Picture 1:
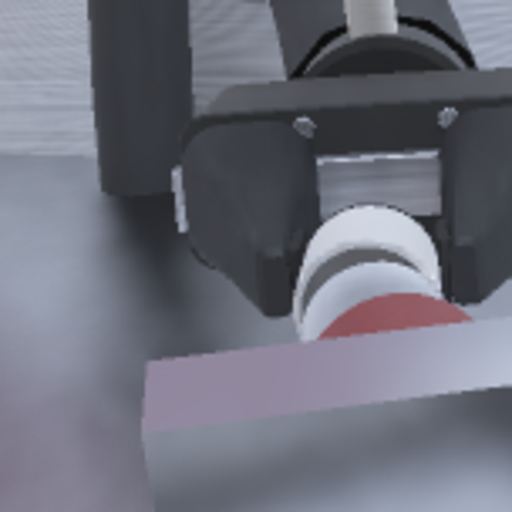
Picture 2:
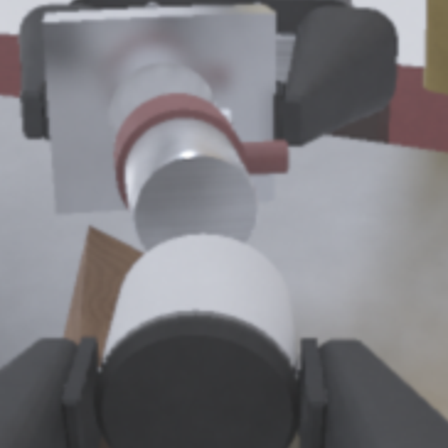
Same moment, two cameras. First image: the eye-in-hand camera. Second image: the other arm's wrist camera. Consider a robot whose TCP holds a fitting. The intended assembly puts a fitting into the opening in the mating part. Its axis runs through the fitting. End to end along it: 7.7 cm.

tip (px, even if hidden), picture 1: [375, 333]
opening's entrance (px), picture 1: [367, 311]
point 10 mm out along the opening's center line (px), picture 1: [365, 333]
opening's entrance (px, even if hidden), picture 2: [204, 312]
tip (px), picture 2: [196, 214]
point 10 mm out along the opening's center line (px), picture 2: [207, 280]
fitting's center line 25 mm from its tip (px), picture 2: [180, 166]
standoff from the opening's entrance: 24.2 mm
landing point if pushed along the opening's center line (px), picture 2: [187, 280]
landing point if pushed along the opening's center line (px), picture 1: [379, 281]

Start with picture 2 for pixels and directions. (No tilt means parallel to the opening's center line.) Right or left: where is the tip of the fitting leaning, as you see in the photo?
right

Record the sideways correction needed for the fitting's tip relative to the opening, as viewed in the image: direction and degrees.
Left, 10°

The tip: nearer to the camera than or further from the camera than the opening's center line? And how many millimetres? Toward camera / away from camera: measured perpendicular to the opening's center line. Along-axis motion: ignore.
nearer, 4.7 mm

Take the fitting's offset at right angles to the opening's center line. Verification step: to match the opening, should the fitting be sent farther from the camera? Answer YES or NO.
YES

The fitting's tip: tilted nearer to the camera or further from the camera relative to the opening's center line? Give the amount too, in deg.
nearer, 1°
